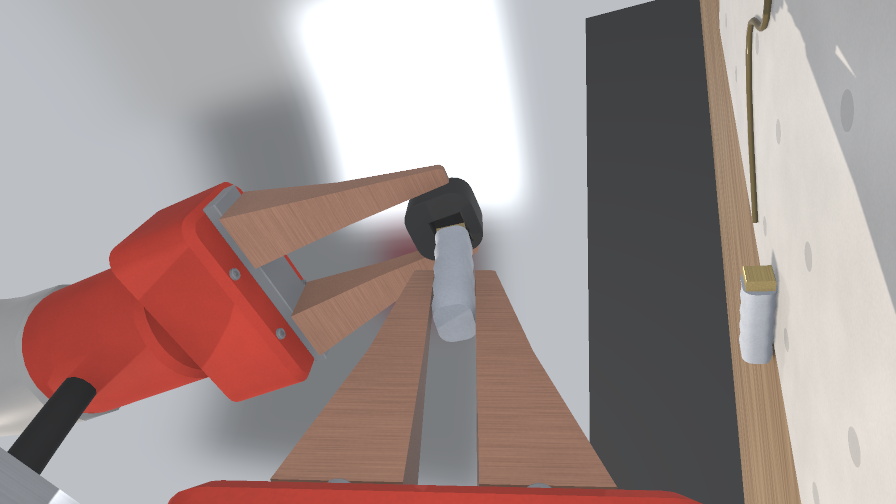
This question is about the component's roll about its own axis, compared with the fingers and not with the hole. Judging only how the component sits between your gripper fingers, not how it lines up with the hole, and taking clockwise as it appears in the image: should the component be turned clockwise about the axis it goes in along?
Yes
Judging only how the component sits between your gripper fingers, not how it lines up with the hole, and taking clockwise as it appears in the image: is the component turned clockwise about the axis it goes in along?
No
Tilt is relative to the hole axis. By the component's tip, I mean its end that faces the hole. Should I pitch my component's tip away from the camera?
Yes.
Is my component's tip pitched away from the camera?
No.
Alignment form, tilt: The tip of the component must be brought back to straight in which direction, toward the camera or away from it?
The tip must be brought back 2° away from the camera.
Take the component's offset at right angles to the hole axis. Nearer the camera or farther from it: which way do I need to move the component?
Nearer the camera.
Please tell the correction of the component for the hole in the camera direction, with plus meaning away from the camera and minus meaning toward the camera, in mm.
-1 mm
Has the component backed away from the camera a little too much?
Yes
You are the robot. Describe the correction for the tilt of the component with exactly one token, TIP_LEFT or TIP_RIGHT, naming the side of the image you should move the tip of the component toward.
TIP_RIGHT
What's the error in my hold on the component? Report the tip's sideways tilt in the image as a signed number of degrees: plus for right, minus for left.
-2°
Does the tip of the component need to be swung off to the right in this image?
Yes.
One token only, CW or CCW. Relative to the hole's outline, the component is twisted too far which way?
CW
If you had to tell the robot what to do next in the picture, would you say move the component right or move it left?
I'd say move it left.
